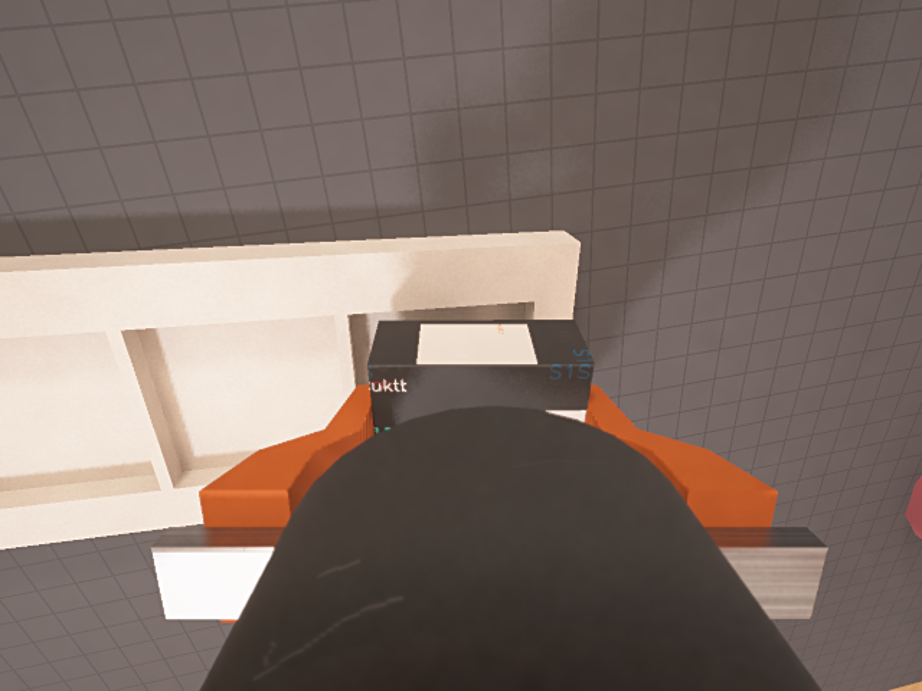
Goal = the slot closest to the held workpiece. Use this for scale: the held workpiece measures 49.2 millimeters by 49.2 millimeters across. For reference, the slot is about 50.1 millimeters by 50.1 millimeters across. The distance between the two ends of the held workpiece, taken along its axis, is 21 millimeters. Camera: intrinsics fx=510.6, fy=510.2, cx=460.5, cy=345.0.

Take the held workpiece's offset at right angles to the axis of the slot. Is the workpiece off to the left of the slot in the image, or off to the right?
It's off to the right.

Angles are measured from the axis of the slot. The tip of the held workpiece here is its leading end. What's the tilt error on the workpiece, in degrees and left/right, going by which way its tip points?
10° right

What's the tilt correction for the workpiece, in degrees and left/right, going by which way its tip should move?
10° left
